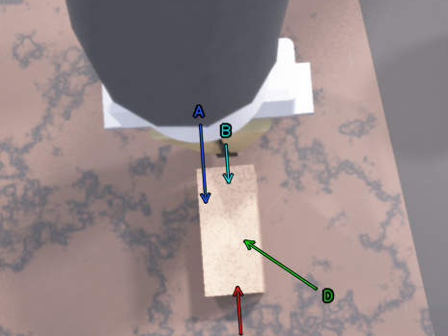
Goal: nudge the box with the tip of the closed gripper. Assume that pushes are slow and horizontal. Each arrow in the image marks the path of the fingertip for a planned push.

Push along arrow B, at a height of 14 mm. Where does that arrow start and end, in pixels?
From (226, 144) to (228, 182)

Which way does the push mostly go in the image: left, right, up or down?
down

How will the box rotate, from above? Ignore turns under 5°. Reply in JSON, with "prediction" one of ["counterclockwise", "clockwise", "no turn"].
{"prediction": "no turn"}
